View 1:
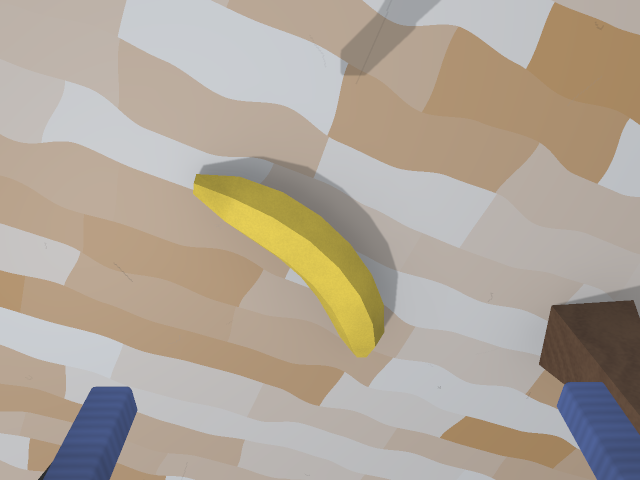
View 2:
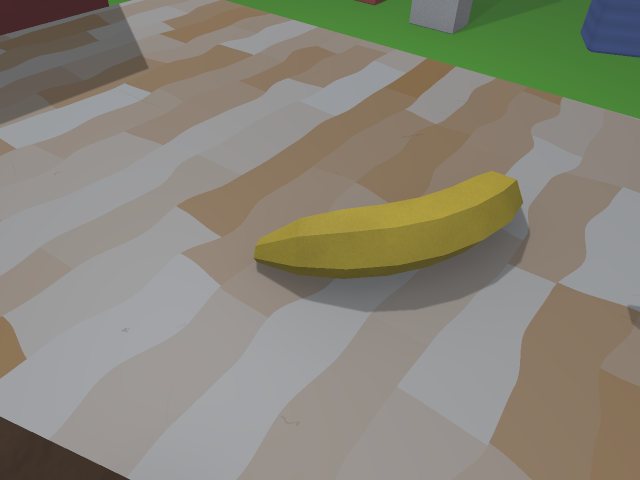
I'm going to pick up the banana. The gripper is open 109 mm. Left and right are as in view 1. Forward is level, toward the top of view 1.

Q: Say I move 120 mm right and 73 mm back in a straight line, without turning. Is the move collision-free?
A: Yes.
